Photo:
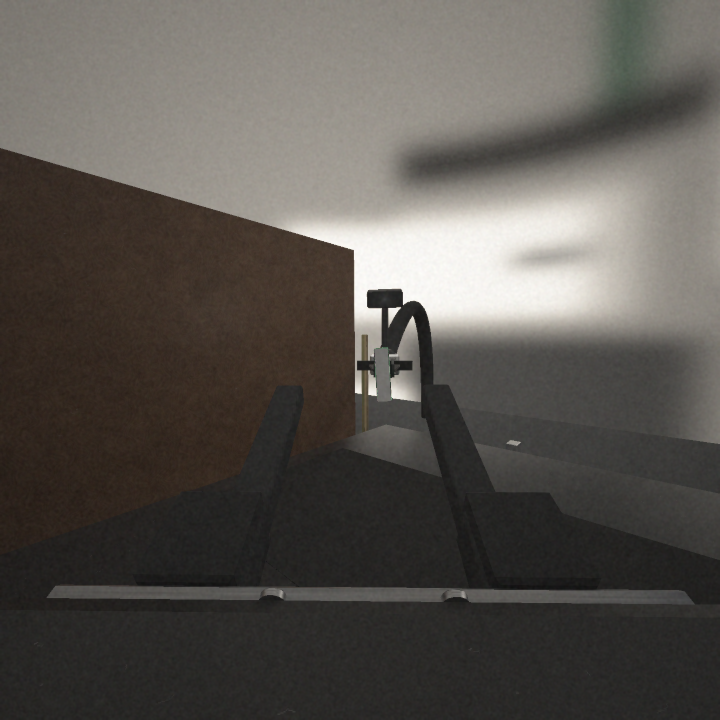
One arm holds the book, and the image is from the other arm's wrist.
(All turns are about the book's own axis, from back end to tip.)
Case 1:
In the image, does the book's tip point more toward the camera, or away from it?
Toward
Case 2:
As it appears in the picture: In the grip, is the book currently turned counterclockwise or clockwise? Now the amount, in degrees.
Counterclockwise, 4°
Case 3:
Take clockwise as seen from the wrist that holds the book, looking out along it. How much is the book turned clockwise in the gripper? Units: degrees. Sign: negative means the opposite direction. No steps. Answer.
4
